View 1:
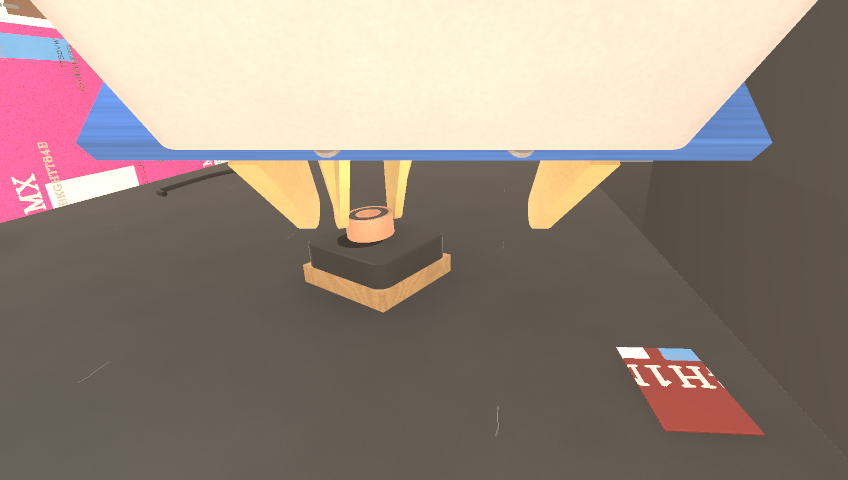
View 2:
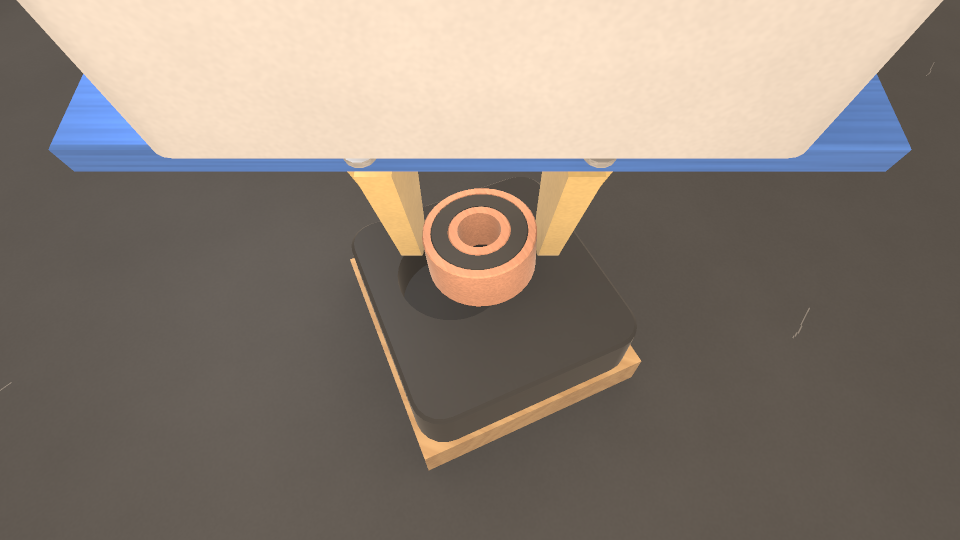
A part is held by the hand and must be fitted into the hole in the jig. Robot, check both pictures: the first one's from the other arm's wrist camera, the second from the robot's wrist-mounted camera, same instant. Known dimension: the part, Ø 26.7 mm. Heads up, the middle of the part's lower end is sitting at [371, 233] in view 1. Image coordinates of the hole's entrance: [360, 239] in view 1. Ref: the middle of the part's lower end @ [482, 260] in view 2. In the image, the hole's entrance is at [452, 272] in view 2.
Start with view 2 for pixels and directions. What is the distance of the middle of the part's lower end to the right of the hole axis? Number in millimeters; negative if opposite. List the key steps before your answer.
Leading end at [482, 260], hole at [452, 272]
Gap along the axis ≈ 0.9 mm
Pushed straight in, it lands at [482, 262]
Its miss has a component of 30.0 px to the right
Scale that way ≈ 3.99 px/mm
Offset = 30.0 / 3.99 = 7.5 mm
So: 7.5
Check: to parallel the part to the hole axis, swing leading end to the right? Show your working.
Leading end at [482, 260]
10 mm back along its center line: [479, 235]
If it were straight, that would be at [482, 235]
The difference has a component of 2.5 px to the left
At about 4.27 px/mm, that's 2.5 / 4.27 = 0.6 mm
Its upper end leans asin(0.6 / 10) = 3° that way, so its leading end points to the right
So: no
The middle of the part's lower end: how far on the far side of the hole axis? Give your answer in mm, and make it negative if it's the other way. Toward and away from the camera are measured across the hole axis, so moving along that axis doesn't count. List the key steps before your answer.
View 2: leading end at [482, 260], hole at [452, 272]
View 1: leading end at [371, 233], hole at [360, 239]
Let g be the gap along the axis, d the offset away from view 2's camera, and s the offset to the right in view 2
s ≈ 7.5 mm
In view 2 it looks 2.4 mm out along the axis: 0.57 g + 0.82 d - 0.04 s = 2.4
In view 1 it looks 2.6 mm out along the axis: 0.94 g + 0.32 d + 0.12 s = 2.6
Solving: g = 0.9 mm, d = 2.7 mm
So: 2.7
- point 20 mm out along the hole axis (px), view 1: [357, 204]
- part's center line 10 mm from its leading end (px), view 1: [368, 216]
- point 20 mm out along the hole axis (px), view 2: [448, 220]
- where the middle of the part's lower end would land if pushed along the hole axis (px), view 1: [371, 235]
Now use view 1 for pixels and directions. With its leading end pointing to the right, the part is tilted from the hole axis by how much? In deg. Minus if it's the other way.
3
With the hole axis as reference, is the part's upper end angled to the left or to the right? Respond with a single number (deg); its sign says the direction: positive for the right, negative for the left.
-3
